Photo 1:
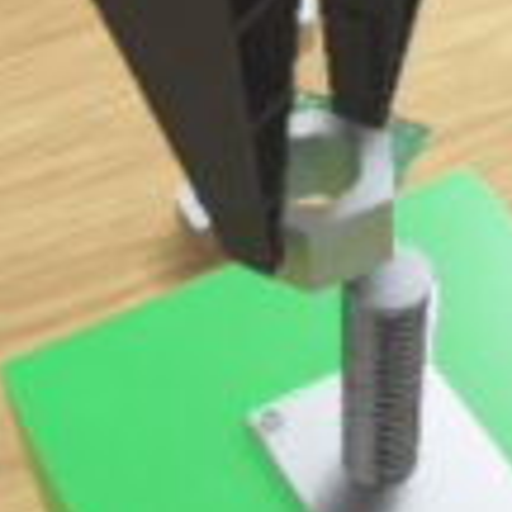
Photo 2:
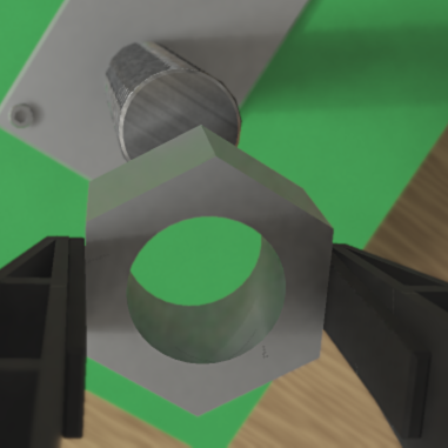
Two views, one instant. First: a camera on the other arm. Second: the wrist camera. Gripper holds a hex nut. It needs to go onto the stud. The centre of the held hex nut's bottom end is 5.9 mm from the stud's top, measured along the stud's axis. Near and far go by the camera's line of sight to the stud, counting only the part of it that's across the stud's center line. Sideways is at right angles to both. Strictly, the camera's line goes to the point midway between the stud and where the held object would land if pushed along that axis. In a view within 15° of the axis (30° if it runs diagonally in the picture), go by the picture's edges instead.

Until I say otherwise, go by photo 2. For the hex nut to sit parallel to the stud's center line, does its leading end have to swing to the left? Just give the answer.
Yes

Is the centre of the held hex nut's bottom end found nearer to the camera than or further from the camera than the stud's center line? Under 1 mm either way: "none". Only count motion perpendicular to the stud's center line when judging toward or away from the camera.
Further

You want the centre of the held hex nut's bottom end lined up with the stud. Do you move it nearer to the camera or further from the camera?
Nearer

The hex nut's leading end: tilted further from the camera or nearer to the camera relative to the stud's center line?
Nearer
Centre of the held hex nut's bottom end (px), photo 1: (315, 231)
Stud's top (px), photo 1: (388, 274)
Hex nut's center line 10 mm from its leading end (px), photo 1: (312, 195)
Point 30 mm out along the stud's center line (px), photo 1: (392, 168)
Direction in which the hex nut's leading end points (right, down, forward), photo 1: [0.07, 0.67, 0.74]
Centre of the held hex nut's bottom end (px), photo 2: (192, 242)
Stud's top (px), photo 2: (180, 130)
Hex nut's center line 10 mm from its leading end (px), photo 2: (200, 269)
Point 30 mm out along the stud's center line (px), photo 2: (213, 175)
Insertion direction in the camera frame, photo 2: [-0.09, -0.17, 0.98]
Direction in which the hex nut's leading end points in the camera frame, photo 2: [-0.05, -0.24, 0.97]
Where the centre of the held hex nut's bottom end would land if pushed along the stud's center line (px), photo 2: (187, 230)
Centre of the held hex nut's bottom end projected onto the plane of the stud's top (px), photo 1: (315, 251)
